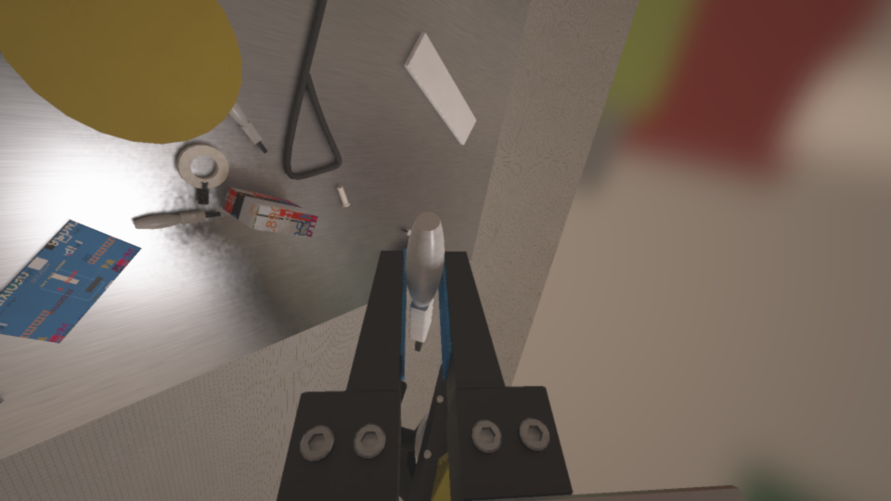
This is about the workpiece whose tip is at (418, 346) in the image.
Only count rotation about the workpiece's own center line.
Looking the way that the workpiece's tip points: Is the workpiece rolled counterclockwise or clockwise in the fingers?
Clockwise
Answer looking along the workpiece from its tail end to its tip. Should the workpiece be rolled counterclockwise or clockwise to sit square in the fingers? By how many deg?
Counterclockwise, 18°
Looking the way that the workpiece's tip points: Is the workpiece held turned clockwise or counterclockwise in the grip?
Clockwise
